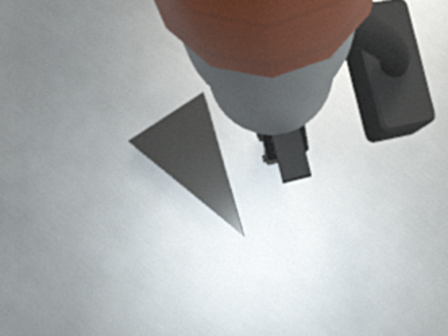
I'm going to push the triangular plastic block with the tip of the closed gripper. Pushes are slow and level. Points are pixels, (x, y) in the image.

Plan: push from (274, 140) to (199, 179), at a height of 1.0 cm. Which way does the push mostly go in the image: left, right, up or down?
left

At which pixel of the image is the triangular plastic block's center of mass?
(193, 158)

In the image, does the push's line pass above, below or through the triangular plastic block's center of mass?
Below it

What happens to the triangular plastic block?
It slides, and turns clockwise by about 20° (seen from above).
